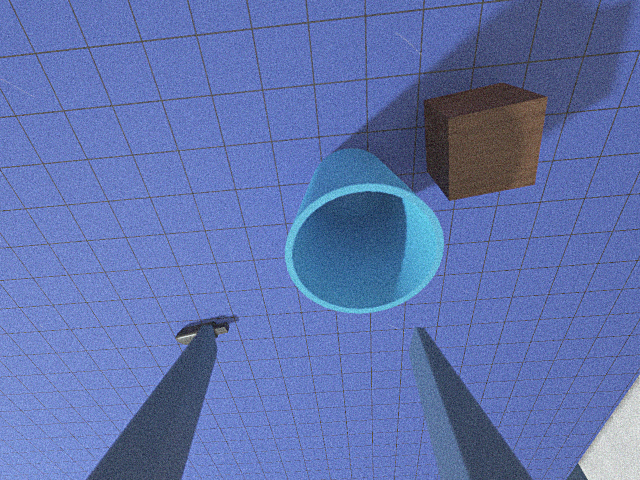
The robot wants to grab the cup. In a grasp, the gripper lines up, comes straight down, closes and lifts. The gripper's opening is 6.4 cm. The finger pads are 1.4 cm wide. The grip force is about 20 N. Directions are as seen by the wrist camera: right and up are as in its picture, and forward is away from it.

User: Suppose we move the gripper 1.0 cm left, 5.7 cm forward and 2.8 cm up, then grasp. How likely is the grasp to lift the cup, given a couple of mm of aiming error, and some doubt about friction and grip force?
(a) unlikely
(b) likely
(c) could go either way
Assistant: c

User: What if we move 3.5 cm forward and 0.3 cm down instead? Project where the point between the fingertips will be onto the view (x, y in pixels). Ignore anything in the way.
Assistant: [315, 322]

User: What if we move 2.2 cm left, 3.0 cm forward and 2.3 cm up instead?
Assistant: [262, 261]
